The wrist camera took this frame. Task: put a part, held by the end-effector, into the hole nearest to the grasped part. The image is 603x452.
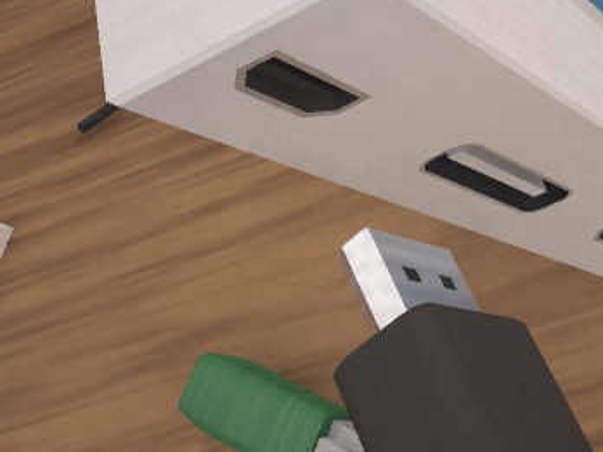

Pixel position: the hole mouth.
[298, 88]
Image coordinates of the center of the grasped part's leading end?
[389, 252]
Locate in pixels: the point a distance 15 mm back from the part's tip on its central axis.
[465, 408]
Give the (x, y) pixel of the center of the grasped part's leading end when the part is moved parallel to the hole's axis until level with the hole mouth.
[347, 72]
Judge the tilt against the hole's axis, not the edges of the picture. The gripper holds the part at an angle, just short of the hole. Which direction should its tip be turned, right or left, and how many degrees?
Right, 11 degrees
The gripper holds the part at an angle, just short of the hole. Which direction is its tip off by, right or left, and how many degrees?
Left, 11 degrees
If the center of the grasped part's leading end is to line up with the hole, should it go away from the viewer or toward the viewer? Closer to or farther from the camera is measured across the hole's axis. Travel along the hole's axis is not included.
Away
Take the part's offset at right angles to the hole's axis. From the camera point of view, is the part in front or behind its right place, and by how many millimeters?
In front, 1 mm
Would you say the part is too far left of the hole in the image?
No
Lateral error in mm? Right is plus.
5 mm
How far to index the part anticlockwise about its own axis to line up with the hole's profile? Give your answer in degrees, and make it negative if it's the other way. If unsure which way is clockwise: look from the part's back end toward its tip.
-1
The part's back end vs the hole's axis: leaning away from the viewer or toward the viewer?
Toward
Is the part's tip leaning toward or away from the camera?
It's leaning away from the camera.
